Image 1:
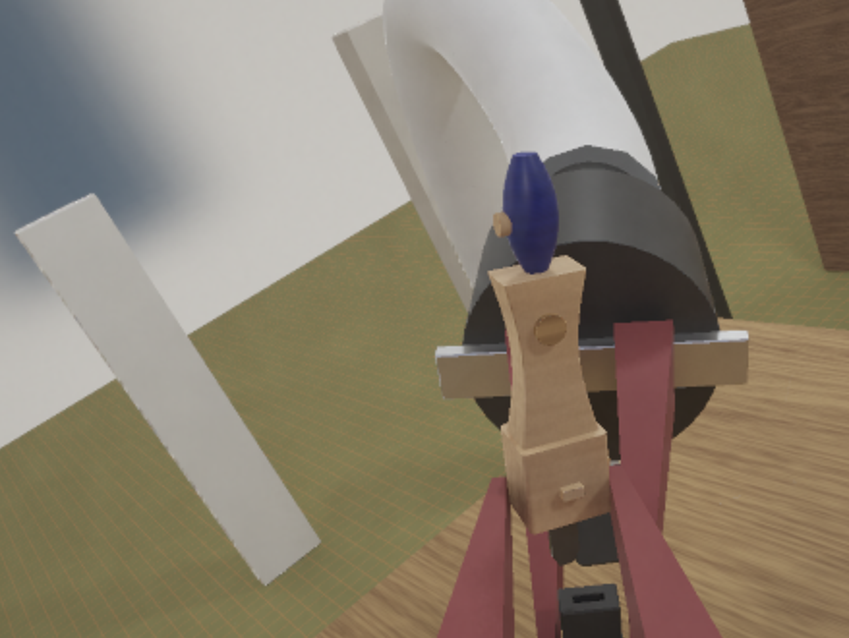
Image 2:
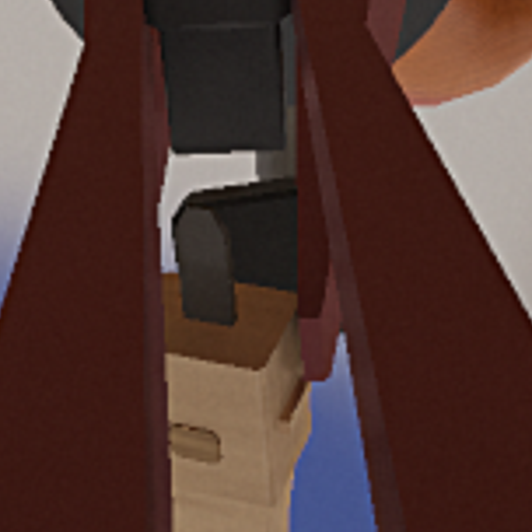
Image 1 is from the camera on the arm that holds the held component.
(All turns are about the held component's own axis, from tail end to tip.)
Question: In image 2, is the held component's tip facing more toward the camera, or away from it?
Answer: Toward
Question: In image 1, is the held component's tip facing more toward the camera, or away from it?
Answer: Away
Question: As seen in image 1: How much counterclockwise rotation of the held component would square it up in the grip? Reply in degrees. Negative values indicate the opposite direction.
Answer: -19
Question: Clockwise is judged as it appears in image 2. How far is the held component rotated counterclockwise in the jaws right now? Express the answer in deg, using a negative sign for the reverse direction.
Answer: -19
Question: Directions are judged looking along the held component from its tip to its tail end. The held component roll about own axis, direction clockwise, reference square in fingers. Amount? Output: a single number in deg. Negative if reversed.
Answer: 19
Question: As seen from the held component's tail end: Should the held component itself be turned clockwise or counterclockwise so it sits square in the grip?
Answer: Clockwise
